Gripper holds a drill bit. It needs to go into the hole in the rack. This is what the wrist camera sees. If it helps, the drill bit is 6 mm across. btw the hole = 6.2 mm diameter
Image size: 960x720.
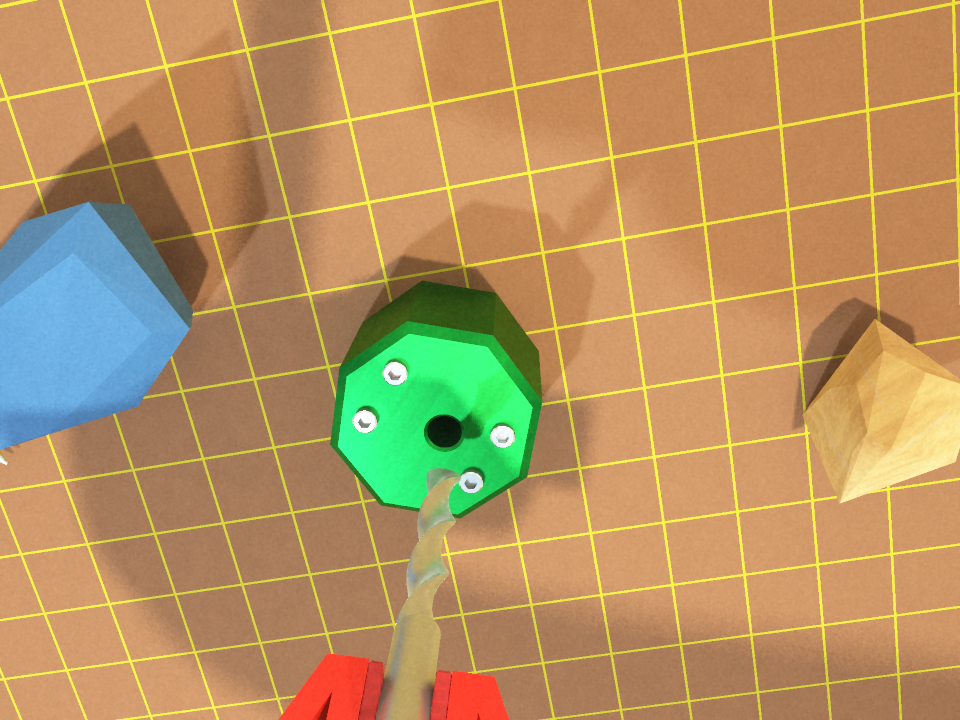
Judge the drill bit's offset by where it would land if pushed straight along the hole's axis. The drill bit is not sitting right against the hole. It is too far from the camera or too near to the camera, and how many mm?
Too far from the camera, by 4.1 mm.
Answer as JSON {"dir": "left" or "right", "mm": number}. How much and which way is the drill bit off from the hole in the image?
{"dir": "right", "mm": 1.2}
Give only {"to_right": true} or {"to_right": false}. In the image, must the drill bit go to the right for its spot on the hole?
{"to_right": false}
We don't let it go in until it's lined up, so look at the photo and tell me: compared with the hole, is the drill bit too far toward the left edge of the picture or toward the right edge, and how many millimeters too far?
Toward the right edge, 1.2 mm
